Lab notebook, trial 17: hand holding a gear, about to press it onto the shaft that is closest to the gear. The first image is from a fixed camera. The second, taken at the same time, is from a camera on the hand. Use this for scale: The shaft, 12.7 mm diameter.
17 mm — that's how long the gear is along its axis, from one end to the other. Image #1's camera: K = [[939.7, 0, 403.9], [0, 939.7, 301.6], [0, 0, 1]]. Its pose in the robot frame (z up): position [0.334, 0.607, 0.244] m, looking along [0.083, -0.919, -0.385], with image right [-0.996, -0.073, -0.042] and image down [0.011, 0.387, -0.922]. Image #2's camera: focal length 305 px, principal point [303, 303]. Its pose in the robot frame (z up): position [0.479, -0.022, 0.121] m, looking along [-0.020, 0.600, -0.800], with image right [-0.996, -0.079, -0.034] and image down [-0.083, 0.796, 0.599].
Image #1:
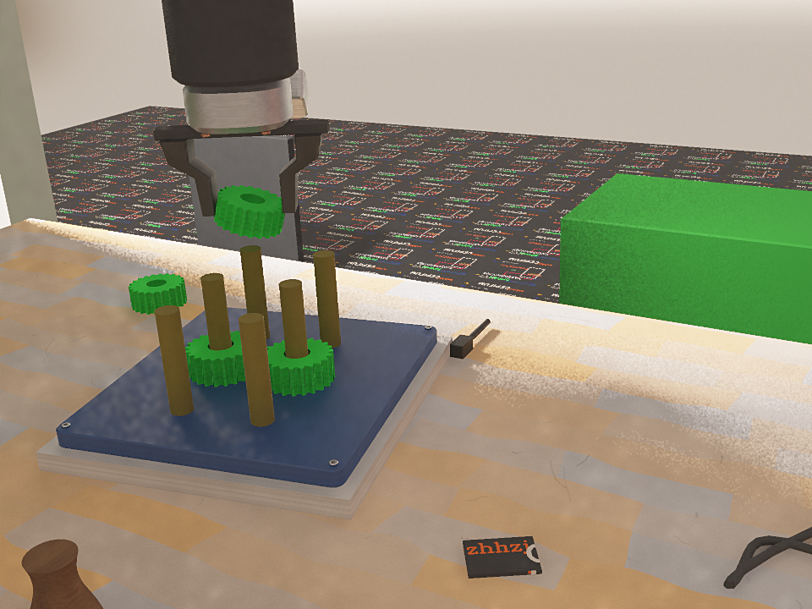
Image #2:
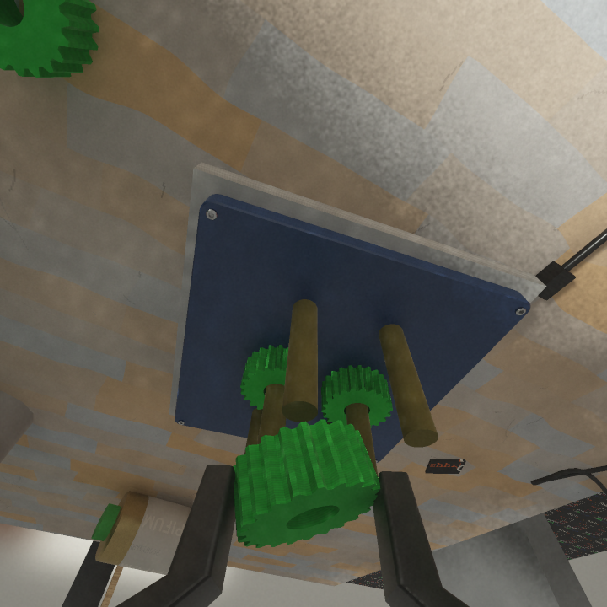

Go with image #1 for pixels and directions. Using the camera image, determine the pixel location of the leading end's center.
[248, 224]
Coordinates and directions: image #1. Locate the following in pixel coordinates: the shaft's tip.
[250, 248]
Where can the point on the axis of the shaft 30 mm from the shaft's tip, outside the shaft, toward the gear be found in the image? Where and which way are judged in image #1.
[244, 201]
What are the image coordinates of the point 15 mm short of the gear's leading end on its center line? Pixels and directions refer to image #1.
[252, 201]
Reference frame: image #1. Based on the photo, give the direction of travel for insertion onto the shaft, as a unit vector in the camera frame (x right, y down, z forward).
[0.04, 0.92, 0.38]
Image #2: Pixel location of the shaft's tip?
[299, 412]
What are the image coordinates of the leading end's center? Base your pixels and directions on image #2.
[298, 456]
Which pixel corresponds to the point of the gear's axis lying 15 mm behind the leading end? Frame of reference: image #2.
[311, 510]
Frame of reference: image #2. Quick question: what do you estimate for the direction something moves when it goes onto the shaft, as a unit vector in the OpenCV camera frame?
[0.03, -0.60, 0.80]
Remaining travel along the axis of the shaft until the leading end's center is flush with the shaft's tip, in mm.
16 mm
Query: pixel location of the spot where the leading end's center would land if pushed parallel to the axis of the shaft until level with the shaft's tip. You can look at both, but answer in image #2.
[300, 412]
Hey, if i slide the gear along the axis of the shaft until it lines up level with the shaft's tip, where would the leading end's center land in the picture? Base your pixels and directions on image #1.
[250, 248]
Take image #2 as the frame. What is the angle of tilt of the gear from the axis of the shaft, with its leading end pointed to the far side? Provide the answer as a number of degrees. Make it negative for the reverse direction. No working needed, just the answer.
-2
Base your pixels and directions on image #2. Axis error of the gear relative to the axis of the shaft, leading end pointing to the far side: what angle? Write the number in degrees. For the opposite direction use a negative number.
-2
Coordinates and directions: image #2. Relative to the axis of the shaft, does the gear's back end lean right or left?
Right
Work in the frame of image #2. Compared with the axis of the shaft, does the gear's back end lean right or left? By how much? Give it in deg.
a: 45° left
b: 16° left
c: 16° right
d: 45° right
c
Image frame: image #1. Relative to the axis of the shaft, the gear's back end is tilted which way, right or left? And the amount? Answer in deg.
Right, 15°
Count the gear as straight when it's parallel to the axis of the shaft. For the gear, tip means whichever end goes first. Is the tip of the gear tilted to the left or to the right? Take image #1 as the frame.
The tip is tilted to the left.
